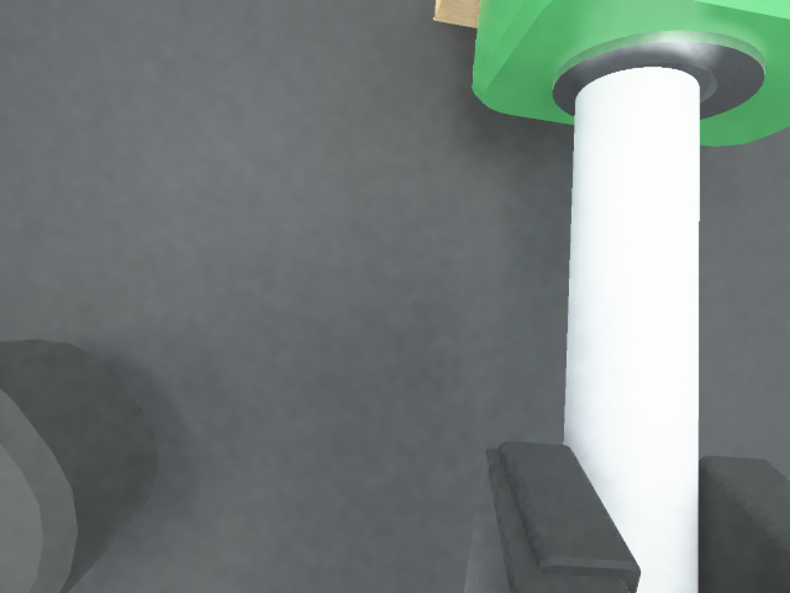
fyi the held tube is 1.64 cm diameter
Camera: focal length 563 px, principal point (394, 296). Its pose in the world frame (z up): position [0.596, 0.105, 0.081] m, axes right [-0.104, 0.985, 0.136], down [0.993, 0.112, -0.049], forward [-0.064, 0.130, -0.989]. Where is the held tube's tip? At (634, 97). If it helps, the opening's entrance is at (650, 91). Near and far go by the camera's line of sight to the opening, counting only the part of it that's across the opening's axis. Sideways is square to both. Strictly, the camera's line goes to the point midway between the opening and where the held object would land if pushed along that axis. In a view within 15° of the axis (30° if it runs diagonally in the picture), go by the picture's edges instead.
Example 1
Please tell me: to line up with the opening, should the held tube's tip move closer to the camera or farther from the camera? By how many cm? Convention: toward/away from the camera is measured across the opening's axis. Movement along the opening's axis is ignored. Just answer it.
0.3 cm farther

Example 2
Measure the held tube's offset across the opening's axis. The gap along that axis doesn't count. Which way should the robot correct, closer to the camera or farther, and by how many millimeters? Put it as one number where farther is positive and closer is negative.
+3 mm

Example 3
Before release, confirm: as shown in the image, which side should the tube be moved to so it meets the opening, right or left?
Right

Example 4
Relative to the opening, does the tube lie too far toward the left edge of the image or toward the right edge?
It lies too far toward the left edge.

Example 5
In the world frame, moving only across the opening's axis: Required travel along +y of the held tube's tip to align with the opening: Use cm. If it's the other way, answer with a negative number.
0.3

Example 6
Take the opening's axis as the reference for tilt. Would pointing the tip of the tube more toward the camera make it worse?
No

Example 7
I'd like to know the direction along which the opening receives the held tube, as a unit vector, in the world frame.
[-1.00, 0.00, 0.00]

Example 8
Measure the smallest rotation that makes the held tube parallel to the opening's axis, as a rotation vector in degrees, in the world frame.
[0, 4, -1]

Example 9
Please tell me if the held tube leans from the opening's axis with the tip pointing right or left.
Left

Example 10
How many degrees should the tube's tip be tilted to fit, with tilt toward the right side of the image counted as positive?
3°
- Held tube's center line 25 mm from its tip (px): (631, 268)
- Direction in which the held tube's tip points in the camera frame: [0.07, -0.99, 0.13]
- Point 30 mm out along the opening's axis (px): (635, 293)
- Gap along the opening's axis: 0.2 cm
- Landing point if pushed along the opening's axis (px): (635, 84)
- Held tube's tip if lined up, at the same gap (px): (649, 104)
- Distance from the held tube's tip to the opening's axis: 0.3 cm
